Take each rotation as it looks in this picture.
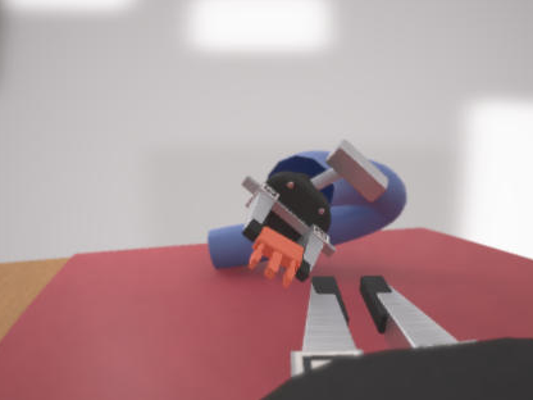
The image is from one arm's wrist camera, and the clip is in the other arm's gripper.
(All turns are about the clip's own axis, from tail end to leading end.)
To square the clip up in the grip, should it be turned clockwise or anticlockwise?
clockwise
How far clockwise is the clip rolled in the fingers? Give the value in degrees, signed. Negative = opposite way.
-10
